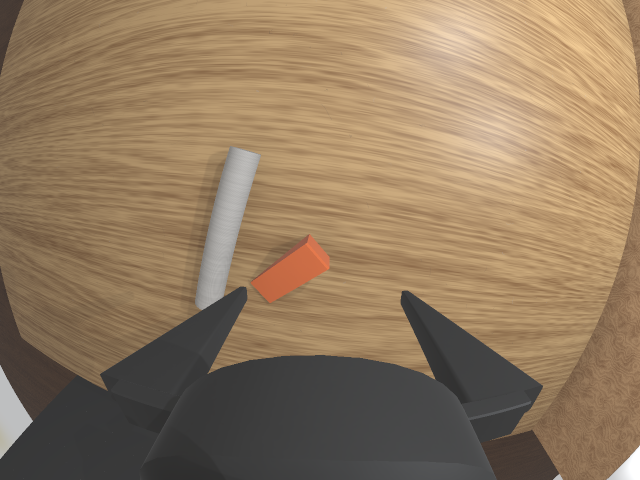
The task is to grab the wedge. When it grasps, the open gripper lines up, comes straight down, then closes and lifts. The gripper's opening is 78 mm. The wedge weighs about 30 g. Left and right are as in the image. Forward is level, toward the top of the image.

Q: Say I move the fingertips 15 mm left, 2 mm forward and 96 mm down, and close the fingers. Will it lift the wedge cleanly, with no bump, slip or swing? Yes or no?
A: No

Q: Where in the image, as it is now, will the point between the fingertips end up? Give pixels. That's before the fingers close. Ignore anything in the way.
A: (307, 241)

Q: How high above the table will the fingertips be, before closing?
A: 18 mm

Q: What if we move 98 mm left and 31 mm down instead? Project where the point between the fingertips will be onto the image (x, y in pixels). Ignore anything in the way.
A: (177, 268)

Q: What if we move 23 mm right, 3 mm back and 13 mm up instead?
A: (373, 314)

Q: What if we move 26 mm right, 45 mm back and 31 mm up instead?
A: (377, 404)

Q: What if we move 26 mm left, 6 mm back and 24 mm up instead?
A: (263, 332)

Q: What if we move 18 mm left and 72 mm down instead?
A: (300, 252)

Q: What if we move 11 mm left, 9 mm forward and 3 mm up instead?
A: (301, 282)

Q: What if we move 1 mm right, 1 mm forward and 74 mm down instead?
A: (326, 250)

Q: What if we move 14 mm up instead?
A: (323, 310)
